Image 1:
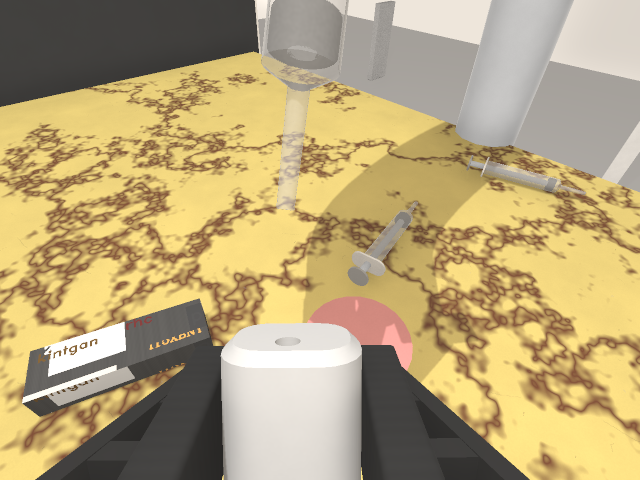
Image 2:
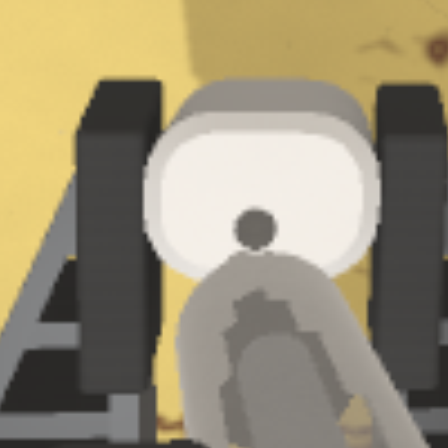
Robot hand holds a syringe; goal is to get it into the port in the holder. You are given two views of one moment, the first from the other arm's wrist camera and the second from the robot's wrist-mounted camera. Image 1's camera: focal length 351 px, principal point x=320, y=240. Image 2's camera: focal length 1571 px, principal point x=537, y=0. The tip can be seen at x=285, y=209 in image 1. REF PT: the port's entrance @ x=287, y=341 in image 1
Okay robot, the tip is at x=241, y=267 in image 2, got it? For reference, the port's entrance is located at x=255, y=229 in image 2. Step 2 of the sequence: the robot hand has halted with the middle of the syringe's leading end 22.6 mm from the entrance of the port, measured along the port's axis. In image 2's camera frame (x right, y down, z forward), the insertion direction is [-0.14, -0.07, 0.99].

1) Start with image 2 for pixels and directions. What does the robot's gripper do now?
Swing the syringe's back end 7° to the left, pivoting on its tip. Move the syringe 1.3 mm toward the bottom of the picture. Then guide it straight in.
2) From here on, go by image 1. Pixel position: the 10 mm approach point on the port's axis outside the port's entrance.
x=287, y=283
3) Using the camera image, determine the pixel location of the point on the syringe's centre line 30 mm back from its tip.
x=305, y=29
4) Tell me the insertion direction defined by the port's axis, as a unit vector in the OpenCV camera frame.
[0.00, 1.00, 0.07]
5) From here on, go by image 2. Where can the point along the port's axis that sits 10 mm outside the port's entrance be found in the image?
x=251, y=250
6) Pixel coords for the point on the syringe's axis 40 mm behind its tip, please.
x=286, y=404
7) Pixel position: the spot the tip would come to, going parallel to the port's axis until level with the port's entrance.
x=252, y=216
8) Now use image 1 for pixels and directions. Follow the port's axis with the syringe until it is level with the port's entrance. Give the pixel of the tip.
x=286, y=338
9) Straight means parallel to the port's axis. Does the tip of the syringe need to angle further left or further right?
Further right
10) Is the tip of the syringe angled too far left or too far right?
Too far left
